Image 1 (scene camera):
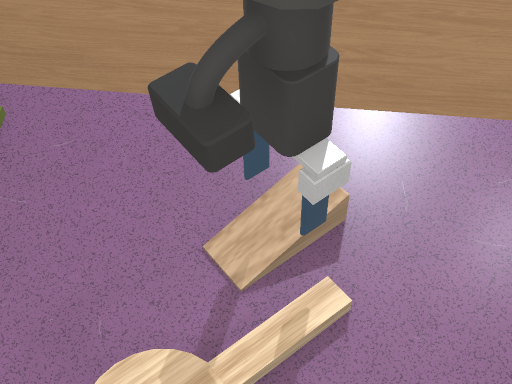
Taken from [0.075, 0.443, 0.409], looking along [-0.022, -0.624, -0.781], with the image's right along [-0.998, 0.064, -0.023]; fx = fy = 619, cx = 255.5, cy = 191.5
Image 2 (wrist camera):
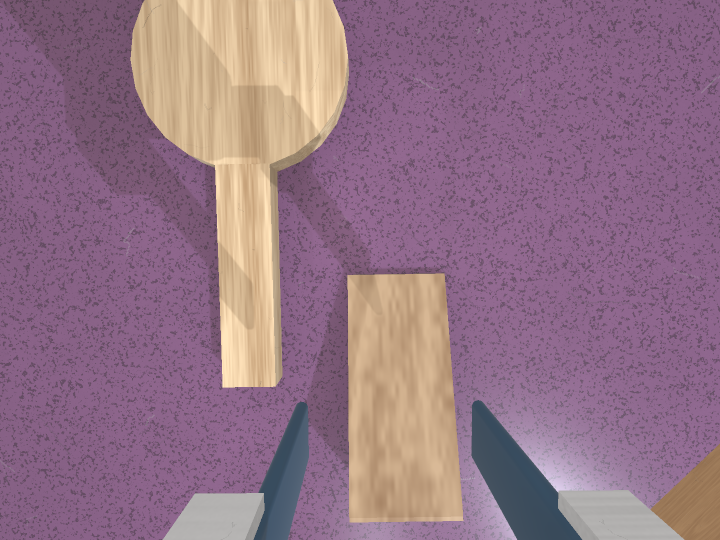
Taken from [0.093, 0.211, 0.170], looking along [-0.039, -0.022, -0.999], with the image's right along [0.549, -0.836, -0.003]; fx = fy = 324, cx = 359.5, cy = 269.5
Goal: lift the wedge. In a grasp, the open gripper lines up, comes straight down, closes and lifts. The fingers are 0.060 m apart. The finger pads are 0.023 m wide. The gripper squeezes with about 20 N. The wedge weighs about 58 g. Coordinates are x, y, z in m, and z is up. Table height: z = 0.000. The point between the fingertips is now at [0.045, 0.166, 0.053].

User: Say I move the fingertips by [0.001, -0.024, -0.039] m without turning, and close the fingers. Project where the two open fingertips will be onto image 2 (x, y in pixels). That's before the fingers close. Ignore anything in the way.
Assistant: [364, 412] and [485, 411]

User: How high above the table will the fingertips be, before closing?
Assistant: 0.014 m

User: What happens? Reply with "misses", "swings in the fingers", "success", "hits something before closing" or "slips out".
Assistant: hits something before closing
